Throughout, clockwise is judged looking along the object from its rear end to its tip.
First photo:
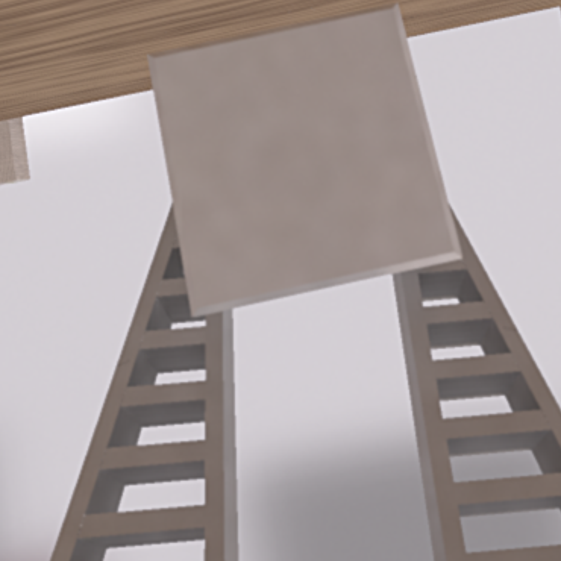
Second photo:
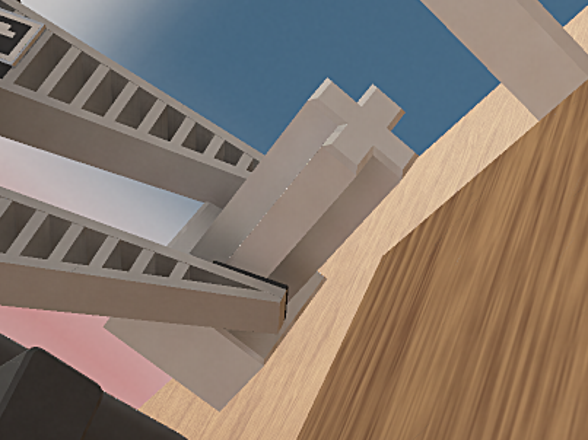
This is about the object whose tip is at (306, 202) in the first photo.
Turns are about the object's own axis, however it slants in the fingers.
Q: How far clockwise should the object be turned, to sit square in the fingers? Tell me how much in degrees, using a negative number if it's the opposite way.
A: 7
